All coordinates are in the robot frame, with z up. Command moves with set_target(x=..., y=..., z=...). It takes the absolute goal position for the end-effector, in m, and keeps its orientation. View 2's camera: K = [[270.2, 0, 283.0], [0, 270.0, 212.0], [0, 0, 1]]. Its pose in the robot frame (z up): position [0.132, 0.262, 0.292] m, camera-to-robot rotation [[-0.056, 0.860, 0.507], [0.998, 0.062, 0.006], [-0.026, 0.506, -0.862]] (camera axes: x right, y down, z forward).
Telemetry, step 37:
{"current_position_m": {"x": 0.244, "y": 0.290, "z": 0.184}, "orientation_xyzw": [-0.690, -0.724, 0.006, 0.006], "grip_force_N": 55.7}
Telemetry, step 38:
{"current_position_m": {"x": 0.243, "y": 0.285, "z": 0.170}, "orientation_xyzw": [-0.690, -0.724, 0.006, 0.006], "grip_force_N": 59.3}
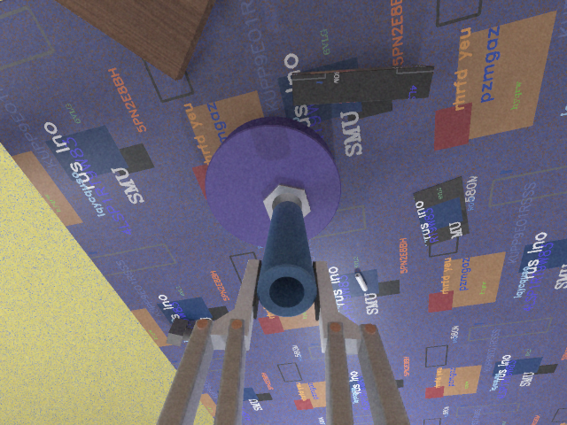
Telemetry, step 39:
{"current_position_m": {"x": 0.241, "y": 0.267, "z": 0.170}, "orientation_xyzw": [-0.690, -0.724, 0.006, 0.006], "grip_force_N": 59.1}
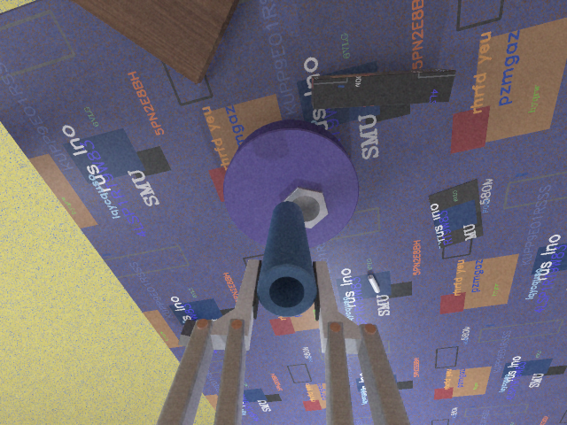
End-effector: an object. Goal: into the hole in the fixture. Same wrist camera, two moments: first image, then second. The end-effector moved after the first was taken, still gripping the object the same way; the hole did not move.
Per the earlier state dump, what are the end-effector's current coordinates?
{"x": 0.241, "y": 0.267, "z": 0.170}
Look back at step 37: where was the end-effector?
{"x": 0.244, "y": 0.290, "z": 0.184}
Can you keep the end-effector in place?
set_target(x=0.241, y=0.267, z=0.170)
